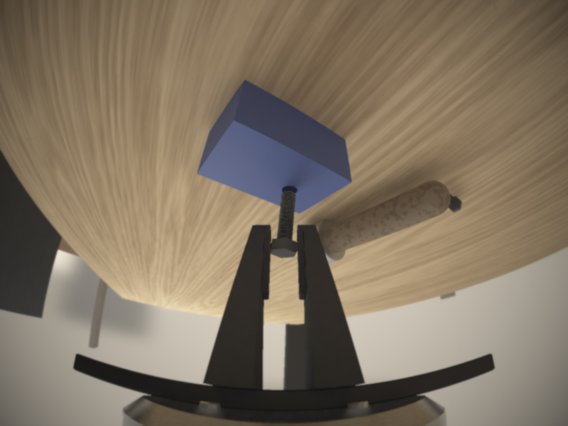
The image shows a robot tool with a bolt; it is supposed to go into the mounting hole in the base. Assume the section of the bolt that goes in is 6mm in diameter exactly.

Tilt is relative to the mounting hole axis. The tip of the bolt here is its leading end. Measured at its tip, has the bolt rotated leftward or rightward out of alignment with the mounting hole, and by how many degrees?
Rightward, 3°
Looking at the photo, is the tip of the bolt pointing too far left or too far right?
It's pointing too far right.
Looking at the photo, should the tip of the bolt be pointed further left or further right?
It should be pointed further left.
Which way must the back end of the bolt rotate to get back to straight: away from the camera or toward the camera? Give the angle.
Away from the camera, 3°
